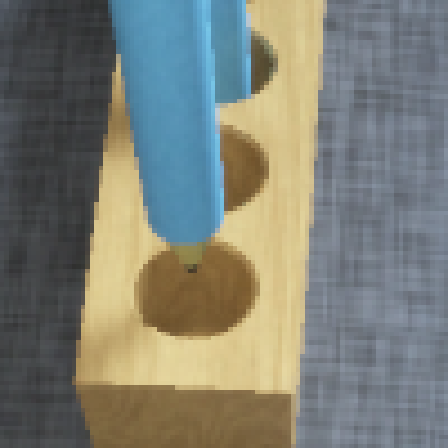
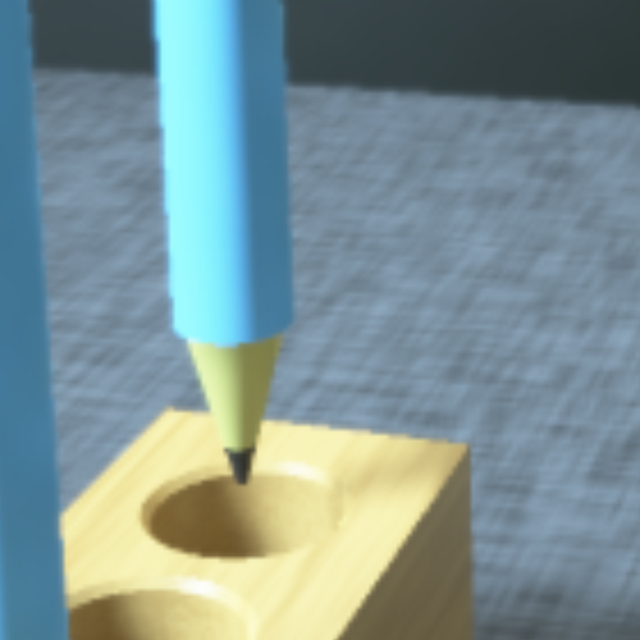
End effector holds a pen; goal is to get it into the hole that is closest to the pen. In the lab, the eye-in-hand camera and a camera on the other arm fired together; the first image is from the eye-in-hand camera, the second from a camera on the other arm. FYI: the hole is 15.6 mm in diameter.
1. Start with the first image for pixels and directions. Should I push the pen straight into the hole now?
Yes. It's lined up and straight, so slide it straight in.
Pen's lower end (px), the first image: (191, 270)
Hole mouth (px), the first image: (193, 287)
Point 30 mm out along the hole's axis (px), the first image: (177, 158)
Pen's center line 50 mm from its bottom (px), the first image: (161, 27)
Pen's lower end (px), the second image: (242, 481)
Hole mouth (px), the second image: (246, 507)
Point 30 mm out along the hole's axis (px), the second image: (231, 150)
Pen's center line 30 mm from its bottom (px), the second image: (225, 120)
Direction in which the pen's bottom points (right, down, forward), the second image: [0.02, 0.97, 0.23]
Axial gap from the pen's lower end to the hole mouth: 3 mm
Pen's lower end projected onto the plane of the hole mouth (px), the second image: (243, 513)
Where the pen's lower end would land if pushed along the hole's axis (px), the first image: (193, 281)
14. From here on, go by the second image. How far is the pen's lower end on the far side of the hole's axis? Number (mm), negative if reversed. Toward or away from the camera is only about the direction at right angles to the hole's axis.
-1
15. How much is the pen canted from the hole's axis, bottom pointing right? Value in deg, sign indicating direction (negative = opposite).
+0.1
